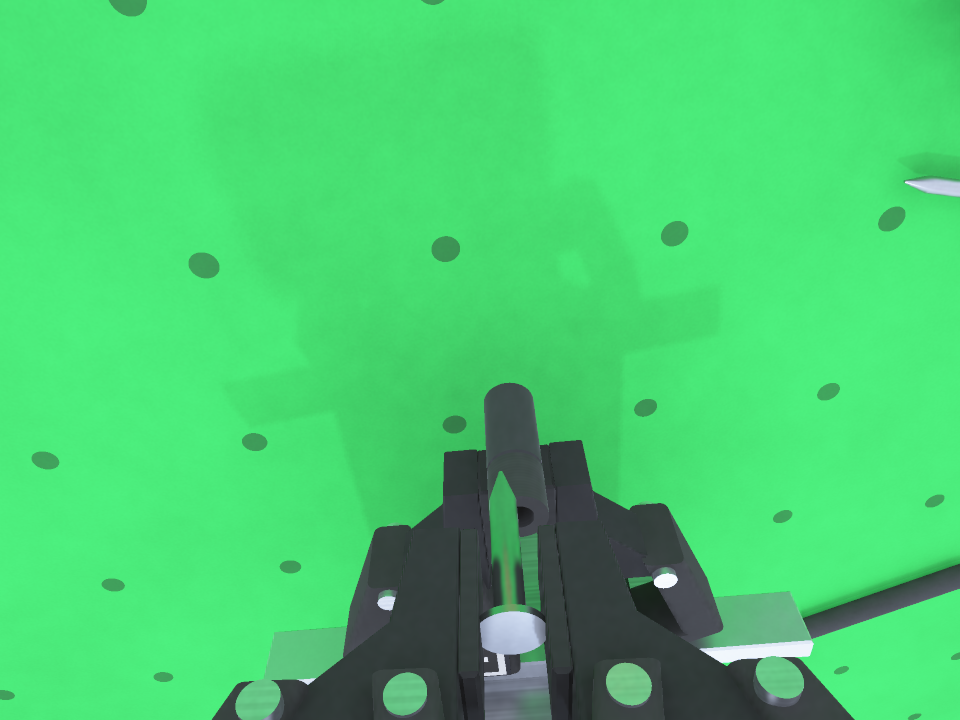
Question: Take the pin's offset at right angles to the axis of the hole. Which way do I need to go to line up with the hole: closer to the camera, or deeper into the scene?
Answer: Deeper into the scene.

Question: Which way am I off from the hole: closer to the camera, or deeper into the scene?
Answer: Closer to the camera.

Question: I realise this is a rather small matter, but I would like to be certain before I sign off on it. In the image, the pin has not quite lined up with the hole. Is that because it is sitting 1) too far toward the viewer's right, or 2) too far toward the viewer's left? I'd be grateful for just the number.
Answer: 2
